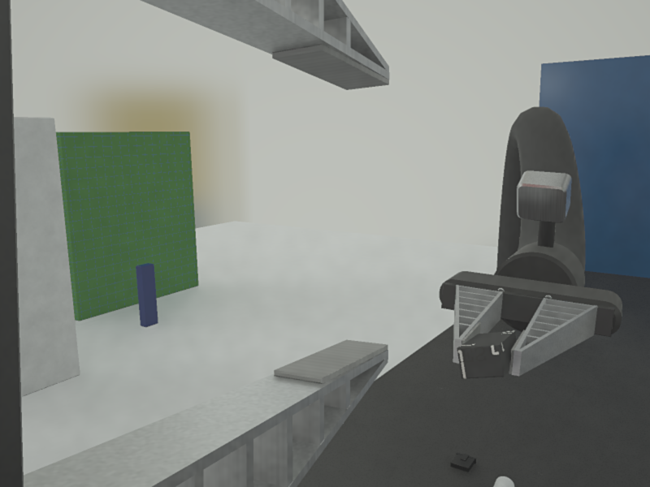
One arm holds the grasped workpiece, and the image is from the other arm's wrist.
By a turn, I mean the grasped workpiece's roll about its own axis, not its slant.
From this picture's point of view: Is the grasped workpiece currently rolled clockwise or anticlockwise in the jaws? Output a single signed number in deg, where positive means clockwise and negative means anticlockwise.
-16
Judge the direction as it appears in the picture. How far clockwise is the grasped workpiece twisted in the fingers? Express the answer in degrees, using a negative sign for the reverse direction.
-16
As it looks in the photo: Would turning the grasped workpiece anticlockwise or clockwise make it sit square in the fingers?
Clockwise
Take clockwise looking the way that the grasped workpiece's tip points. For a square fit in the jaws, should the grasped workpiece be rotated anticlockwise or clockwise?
Anticlockwise
